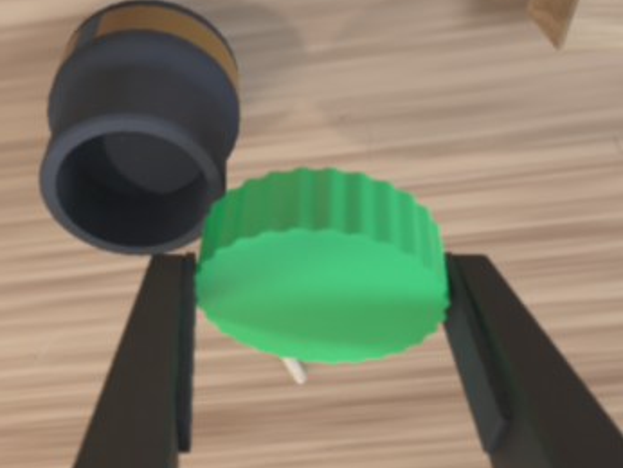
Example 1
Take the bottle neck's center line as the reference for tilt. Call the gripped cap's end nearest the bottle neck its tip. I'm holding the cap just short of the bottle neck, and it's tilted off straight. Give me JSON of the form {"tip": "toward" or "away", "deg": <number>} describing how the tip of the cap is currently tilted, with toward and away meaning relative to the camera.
{"tip": "toward", "deg": 9}
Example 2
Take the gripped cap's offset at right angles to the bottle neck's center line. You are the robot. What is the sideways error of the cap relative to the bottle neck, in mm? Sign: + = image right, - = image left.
+36.6 mm
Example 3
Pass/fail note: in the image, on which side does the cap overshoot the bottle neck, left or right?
Right
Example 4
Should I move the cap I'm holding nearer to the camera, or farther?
I should move it nearer.
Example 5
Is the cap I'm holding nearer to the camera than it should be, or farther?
It's farther than it should be.
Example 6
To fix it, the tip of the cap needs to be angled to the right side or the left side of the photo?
It needs to be angled to the left side.
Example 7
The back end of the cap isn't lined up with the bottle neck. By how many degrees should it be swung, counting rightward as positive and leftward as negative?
+8°
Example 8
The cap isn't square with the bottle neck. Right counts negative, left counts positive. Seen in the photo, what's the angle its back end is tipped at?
8°
